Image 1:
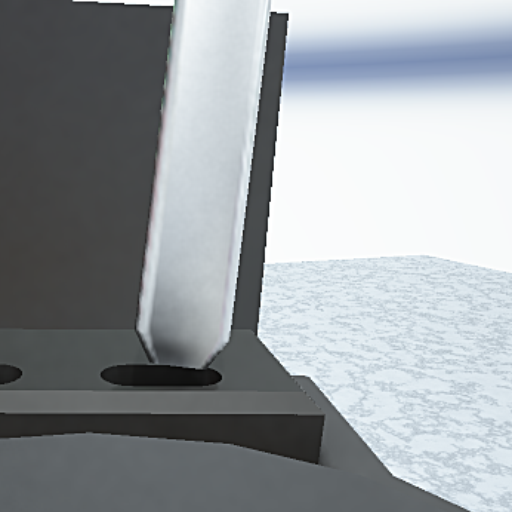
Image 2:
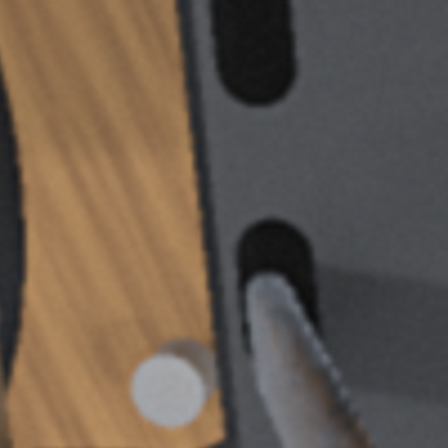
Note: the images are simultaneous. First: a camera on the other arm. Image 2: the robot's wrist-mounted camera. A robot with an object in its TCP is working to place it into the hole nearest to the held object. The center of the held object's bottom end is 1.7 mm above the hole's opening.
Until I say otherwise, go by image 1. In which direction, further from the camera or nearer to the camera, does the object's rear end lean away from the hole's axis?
Further
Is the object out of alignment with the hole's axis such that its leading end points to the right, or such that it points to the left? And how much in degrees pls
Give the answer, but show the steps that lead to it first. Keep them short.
Leading end at (177, 366)
30 mm back along its center line: (206, 130)
If it were straight, that would be at (191, 113)
The difference has a component of 18.2 px to the right
At about 8.51 px/mm, that's 18.2 / 8.51 = 2.1 mm
Its rear end leans asin(2.1 / 30) = 4° that way, so its leading end points to the left
Answer: Left, 4°
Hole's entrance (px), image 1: (160, 375)
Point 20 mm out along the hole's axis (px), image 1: (167, 219)
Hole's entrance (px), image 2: (278, 298)
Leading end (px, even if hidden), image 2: (266, 322)
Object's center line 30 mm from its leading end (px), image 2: (318, 429)
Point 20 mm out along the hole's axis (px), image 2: (242, 343)
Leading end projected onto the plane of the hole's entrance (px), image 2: (268, 318)
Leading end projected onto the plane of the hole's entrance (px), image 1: (177, 378)
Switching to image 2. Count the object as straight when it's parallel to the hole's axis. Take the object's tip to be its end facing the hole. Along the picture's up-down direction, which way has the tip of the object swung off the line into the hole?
Upward
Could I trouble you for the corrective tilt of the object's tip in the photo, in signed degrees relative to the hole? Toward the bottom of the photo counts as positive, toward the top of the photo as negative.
+6°
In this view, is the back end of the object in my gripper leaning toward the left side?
No
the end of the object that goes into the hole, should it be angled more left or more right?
right
